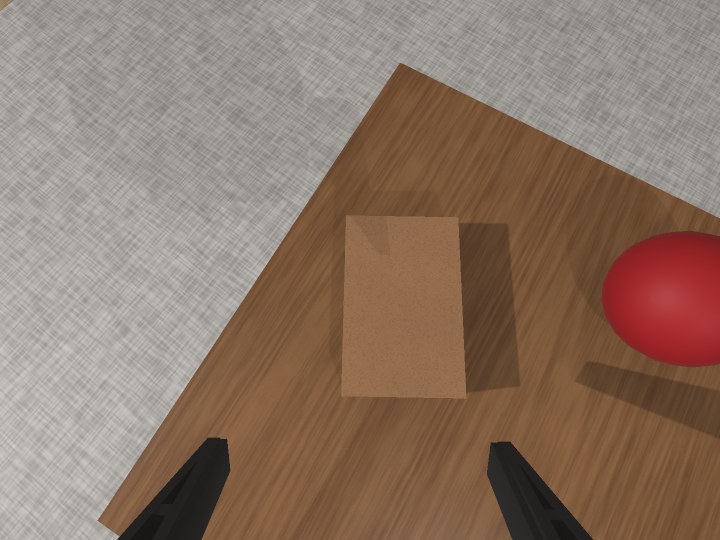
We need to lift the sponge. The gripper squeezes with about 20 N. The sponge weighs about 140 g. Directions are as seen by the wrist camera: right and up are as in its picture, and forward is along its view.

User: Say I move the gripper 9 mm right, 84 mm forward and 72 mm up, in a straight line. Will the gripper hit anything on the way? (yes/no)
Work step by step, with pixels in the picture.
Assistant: Path of the gripper's tip: [358, 455] to [376, 229]
Height above the table: 119 mm to 55 mm
Nothing is in the way.
Answer: no

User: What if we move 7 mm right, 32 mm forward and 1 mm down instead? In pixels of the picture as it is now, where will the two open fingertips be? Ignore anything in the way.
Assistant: [277, 415] and [478, 417]

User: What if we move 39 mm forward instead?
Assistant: [263, 405] and [453, 407]
